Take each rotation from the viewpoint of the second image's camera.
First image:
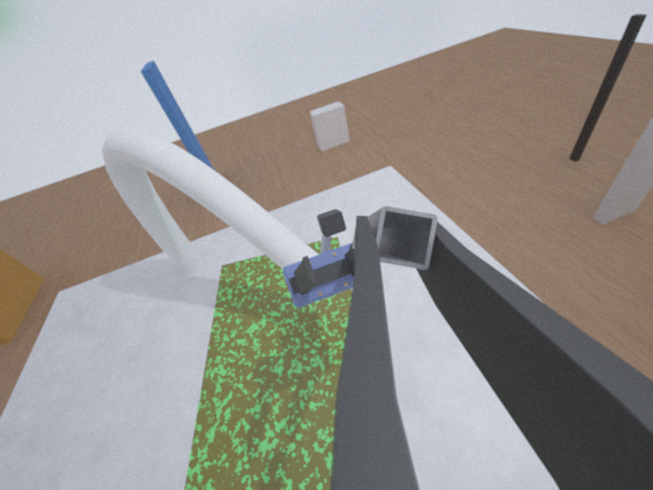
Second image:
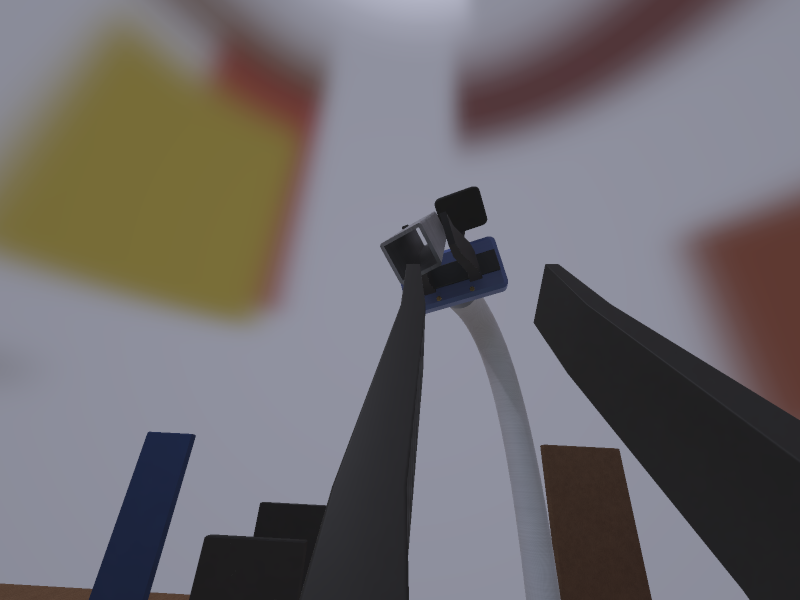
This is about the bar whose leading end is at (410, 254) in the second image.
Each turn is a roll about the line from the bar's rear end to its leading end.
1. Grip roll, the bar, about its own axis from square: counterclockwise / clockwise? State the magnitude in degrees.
counterclockwise, 10°

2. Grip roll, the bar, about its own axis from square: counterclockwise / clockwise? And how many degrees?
counterclockwise, 10°

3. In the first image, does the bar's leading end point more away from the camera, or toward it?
away
